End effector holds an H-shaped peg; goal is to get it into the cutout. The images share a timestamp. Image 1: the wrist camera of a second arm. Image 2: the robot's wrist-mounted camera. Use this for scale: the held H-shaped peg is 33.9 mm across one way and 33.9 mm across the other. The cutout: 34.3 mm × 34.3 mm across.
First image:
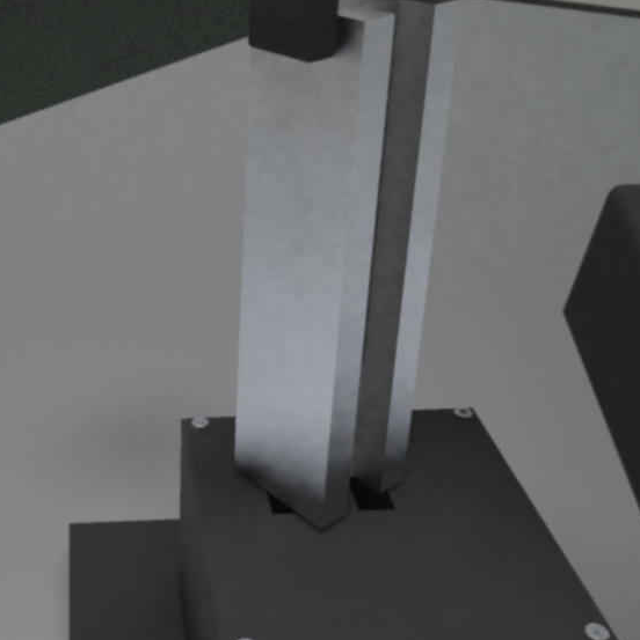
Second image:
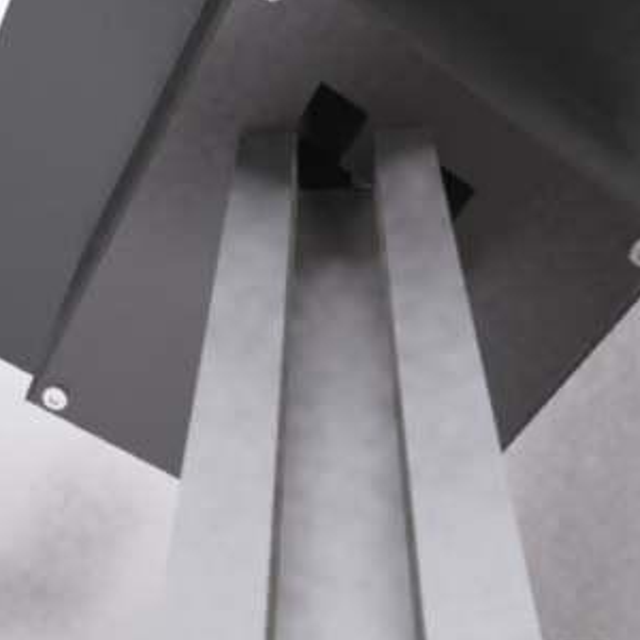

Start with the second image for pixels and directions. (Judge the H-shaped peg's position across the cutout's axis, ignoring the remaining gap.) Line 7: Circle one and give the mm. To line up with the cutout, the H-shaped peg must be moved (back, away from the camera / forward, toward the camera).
Forward, toward the camera, 0.9 mm
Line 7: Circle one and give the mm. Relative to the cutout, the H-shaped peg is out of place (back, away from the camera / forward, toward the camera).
Back, away from the camera, 0.9 mm
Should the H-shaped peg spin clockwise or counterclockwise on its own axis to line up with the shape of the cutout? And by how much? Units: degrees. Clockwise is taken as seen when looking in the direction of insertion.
clockwise, 35 degrees
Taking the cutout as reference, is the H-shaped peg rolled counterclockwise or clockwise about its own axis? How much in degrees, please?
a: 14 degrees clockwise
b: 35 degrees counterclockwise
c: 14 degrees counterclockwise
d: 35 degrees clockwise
b
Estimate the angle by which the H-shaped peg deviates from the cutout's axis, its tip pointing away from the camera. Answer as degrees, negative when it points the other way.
0
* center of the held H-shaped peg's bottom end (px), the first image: (317, 473)
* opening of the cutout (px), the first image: (320, 472)
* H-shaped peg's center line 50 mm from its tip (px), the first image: (330, 322)
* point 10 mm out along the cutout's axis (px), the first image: (322, 444)
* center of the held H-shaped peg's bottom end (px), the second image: (336, 227)
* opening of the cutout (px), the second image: (348, 219)
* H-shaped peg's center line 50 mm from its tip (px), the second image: (339, 353)
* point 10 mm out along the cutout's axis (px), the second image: (348, 240)
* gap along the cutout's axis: 1.5 mm
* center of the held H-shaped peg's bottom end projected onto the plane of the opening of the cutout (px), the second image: (336, 224)
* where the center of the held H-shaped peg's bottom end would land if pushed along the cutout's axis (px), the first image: (317, 477)
